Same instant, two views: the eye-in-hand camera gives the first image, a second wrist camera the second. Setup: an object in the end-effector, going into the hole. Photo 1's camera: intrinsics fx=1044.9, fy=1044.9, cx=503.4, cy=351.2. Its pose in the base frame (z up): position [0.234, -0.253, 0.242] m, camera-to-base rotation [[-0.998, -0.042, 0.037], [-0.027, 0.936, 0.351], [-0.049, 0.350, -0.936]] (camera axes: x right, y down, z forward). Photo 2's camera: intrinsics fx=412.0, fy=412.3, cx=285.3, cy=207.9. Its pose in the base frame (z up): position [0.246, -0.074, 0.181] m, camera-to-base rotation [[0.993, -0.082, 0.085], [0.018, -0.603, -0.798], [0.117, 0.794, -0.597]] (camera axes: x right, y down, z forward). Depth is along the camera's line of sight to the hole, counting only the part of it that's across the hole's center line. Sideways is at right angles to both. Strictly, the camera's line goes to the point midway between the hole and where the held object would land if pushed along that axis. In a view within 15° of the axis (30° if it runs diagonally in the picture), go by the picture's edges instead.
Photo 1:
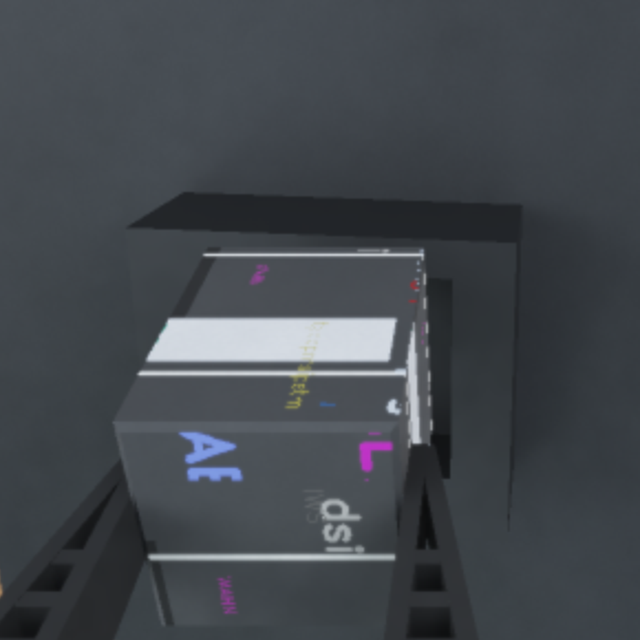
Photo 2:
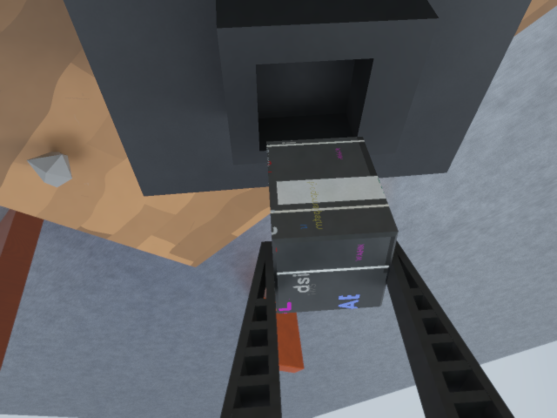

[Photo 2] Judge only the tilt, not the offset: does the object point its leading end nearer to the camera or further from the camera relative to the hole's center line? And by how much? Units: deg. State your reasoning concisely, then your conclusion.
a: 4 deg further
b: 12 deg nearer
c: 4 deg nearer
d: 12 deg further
If it were straight, the object would be seen about 50° from end-on
It's seen about 38° from end-on
Its rear end leans 50 - 38 = 12° nearer to the camera, so its leading end points further from the camera
So: d

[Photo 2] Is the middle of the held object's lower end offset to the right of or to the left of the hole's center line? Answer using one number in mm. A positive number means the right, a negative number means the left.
-4.9

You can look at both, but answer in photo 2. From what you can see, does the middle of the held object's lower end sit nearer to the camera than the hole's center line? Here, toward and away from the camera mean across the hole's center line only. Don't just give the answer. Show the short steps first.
Photo 2: leading end at (313, 176), hole at (311, 109)
Photo 1: leading end at (326, 336), hole at (344, 378)
Let g be the gap along the axis, d the offset away from photo 2's camera, and s the offset to the right in photo 2
s ≈ -4.9 mm
In photo 2 it looks 24.6 mm out along the axis: 0.65 g + 0.76 d + 0.02 s = 24.6
In photo 1 it looks -4.9 mm out along the axis: 0.42 g - 0.7 d + 0.58 s = -4.9
Solving: g = 20.3 mm, d = 15.1 mm
So: No

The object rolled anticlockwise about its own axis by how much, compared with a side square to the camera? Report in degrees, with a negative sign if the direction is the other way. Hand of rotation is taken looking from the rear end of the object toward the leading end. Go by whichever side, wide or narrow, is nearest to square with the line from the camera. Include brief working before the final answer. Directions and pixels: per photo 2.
Across its leading end, its midline runs from (271, 178) to (355, 173)
Square to the camera, that would run from (272, 183) to (355, 167)
So it's rolled about 10° clockwise
So: -10
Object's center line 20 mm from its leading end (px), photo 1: (307, 403)
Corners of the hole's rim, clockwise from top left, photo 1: (231, 270), (452, 279), (450, 479), (244, 469)
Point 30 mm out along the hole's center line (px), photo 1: (309, 445)
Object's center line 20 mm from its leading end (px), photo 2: (319, 210)
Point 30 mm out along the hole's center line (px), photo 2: (324, 166)
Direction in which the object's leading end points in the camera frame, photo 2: [-0.06, -0.67, 0.74]
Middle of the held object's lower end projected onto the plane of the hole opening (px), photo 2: (305, 139)
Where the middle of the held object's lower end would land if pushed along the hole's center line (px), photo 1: (349, 300)
